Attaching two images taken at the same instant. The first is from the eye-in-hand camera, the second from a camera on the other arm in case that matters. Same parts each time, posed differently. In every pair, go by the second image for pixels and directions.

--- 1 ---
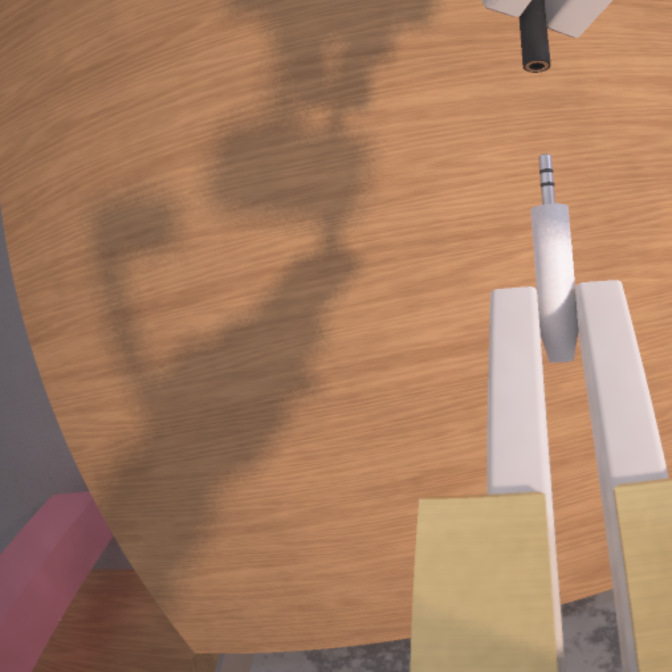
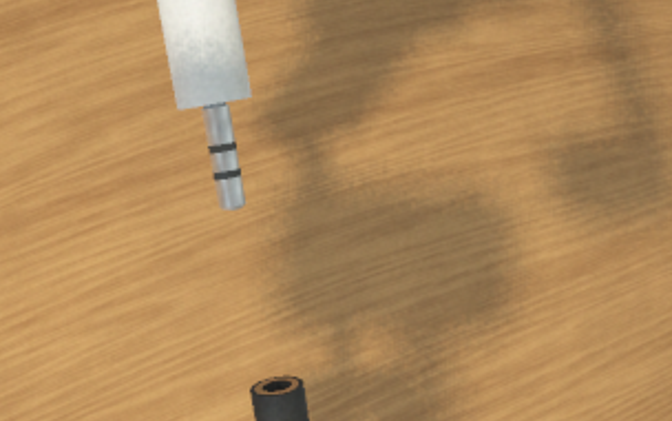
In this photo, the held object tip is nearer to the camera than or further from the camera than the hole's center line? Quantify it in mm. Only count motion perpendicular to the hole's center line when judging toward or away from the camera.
2 mm further
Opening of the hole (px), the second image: [276, 386]

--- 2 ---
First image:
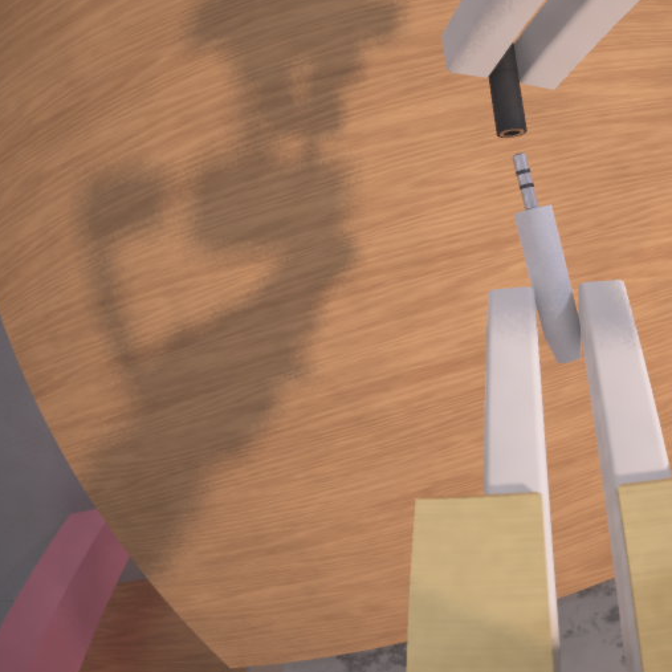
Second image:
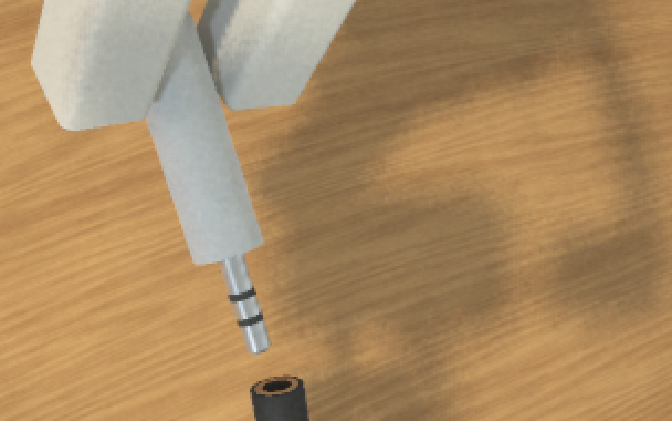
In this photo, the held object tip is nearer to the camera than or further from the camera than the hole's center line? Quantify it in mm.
1 mm further
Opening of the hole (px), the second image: [276, 386]

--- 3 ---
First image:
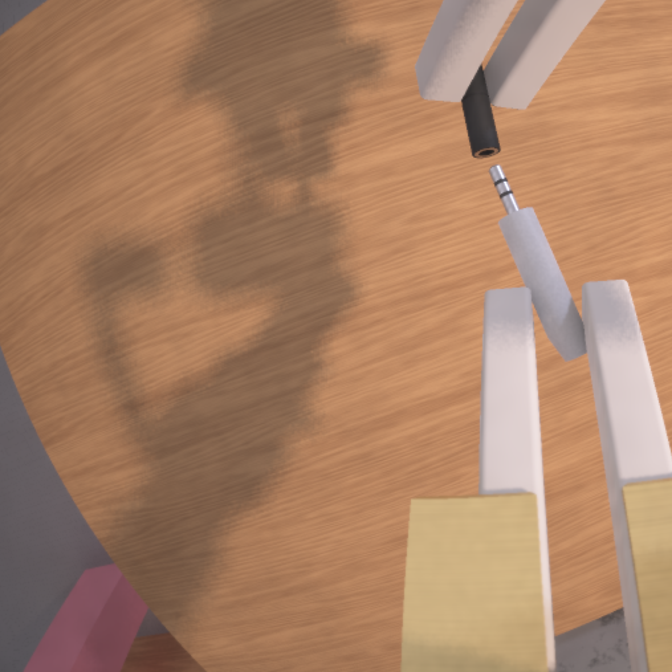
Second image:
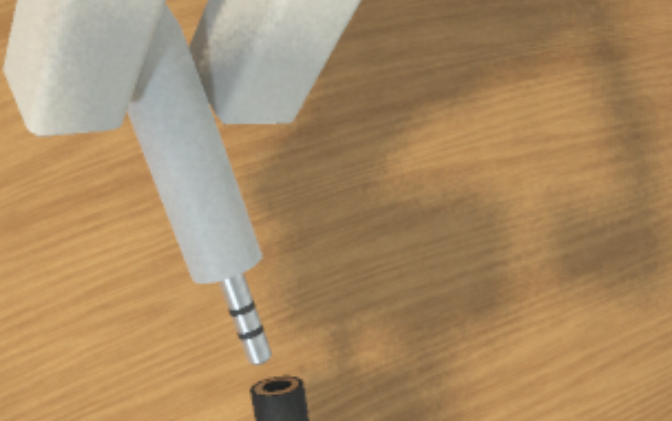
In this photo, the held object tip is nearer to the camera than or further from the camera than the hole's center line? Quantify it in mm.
1 mm further
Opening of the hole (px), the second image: [276, 386]

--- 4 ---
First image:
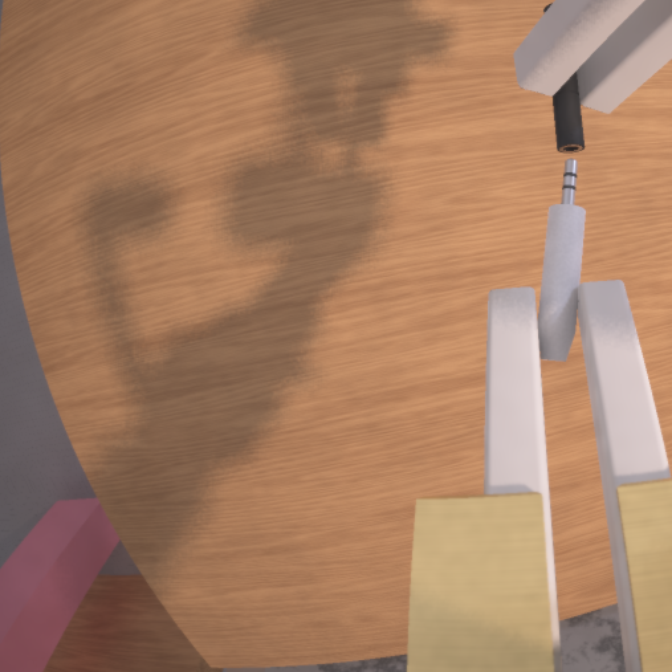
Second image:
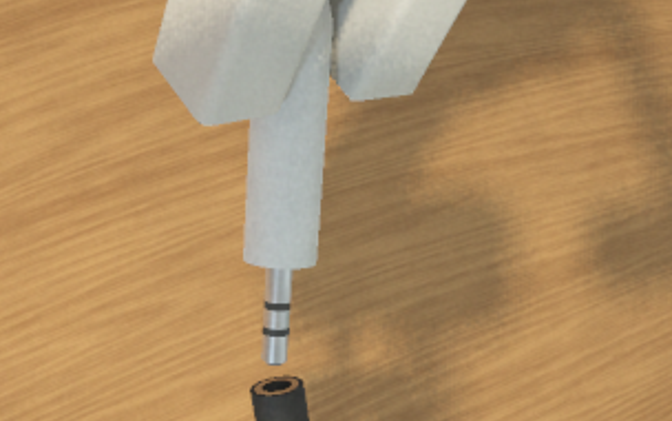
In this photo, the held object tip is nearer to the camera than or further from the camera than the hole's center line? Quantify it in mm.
0 mm
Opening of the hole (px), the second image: [276, 386]

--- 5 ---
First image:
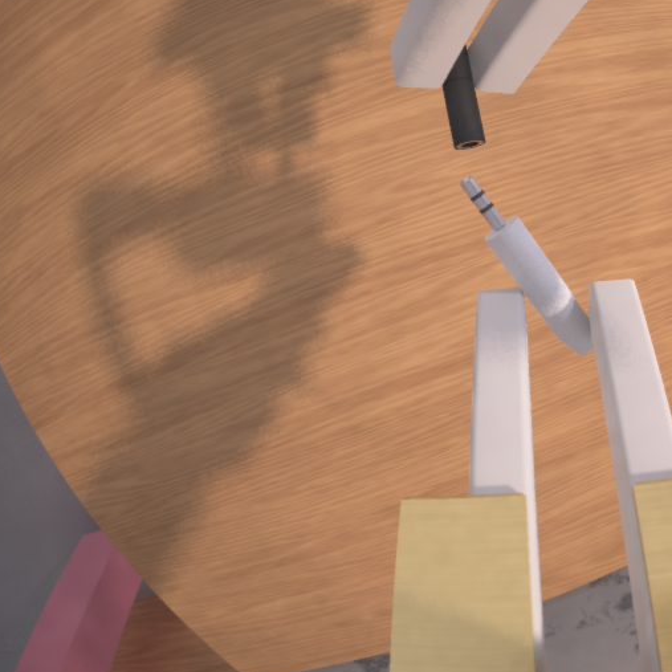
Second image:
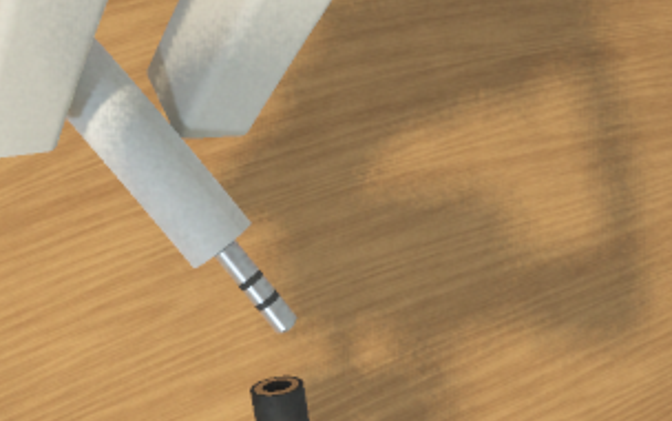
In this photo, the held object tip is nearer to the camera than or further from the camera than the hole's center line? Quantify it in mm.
0 mm
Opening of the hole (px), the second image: [276, 386]

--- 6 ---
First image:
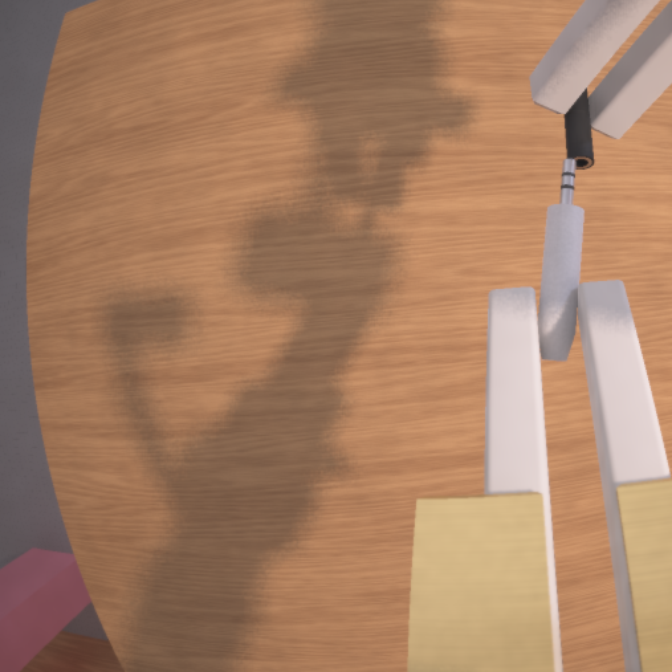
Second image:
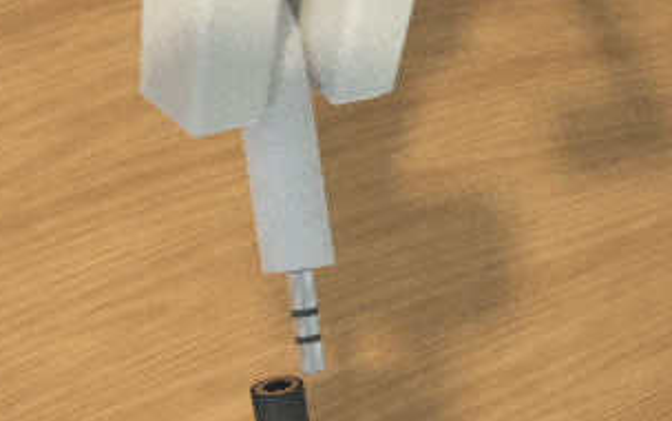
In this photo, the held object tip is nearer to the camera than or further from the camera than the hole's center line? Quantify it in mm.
2 mm nearer
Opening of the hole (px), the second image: [276, 386]
